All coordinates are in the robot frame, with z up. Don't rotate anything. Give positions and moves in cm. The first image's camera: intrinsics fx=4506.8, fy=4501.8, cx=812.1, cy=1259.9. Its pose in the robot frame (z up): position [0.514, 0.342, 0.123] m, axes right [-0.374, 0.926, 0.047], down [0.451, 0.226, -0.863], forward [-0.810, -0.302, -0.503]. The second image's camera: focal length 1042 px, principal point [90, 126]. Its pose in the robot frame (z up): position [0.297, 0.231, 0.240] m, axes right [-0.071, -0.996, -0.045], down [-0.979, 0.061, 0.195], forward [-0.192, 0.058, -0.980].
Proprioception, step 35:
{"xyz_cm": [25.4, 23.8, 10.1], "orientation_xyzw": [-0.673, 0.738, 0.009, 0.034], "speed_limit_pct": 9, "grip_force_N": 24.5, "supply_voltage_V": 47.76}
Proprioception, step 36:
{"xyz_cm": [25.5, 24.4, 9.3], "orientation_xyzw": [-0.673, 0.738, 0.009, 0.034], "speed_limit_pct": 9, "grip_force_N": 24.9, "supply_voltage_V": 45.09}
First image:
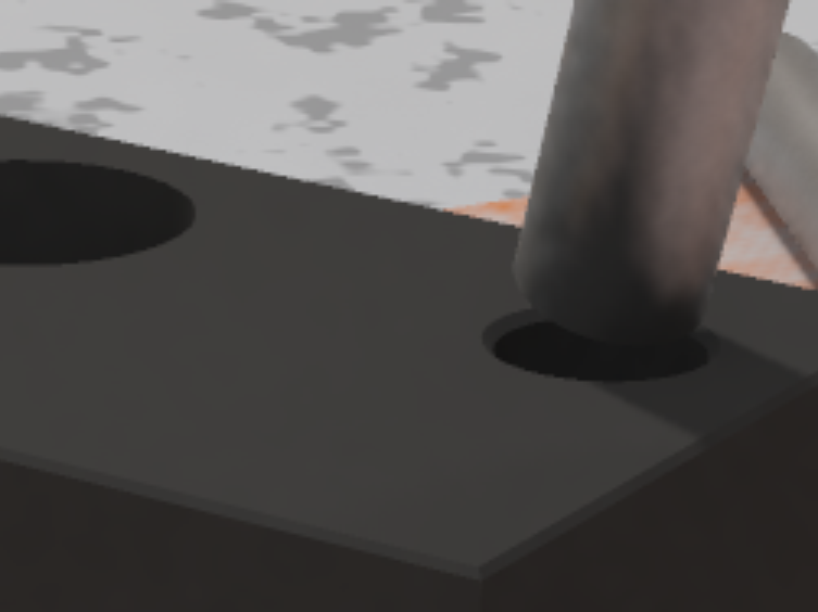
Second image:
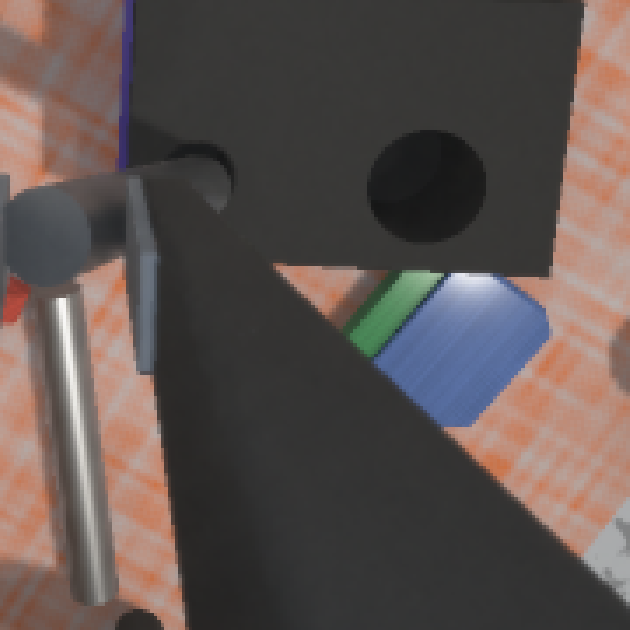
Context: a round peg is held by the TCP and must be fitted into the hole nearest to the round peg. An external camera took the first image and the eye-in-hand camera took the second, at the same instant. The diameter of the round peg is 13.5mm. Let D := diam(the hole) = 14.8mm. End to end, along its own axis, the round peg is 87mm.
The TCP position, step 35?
[25.4, 23.8, 10.1]
